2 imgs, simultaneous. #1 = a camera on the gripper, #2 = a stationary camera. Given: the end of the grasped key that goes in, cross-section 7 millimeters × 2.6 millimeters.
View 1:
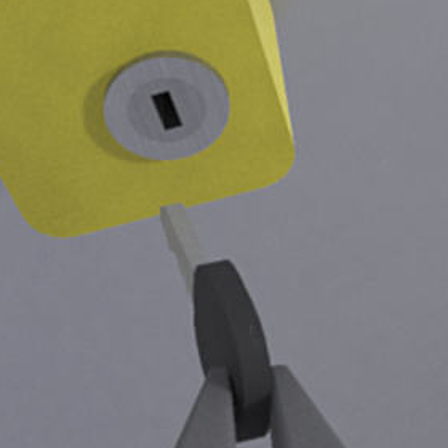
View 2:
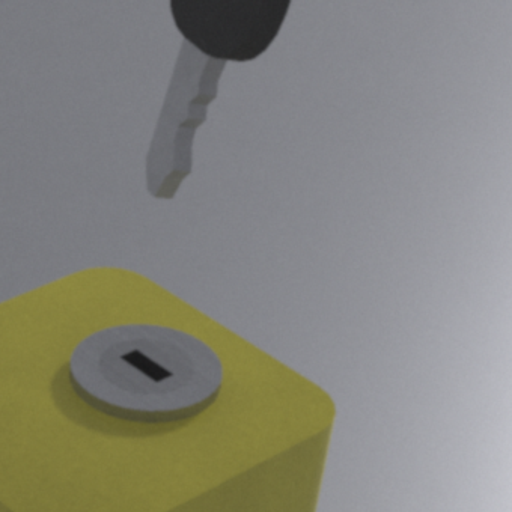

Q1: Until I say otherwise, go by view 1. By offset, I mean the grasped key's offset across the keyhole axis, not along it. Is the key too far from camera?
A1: No

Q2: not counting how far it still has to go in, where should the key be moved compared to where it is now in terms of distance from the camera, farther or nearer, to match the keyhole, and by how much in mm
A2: farther, 0.7 mm

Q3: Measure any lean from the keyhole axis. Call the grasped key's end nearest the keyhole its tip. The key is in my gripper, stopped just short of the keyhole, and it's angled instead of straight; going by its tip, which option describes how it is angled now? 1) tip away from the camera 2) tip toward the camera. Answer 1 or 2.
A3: 1

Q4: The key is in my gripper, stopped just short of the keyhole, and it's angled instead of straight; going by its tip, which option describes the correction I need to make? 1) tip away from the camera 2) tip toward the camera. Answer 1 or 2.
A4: 2

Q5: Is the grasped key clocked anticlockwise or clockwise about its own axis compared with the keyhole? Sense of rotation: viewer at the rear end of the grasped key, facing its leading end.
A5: clockwise

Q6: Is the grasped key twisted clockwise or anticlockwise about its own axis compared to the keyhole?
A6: clockwise
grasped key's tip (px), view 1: [168, 210]
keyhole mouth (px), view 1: [166, 110]
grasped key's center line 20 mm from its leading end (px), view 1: [208, 301]
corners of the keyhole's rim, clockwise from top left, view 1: [150, 95], [168, 90], [183, 125], [164, 130]
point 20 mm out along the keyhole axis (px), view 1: [169, 190]
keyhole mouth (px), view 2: [146, 366]
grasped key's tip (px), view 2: [159, 194]
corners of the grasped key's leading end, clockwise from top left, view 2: [146, 190], [164, 191], [172, 199], [154, 197]
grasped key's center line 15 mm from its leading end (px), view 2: [197, 77]
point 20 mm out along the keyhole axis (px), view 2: [159, 234]
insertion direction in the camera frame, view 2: [-0.03, 0.74, 0.67]
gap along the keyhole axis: 25.3 mm
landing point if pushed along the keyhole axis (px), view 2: [142, 363]
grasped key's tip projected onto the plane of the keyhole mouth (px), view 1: [165, 107]
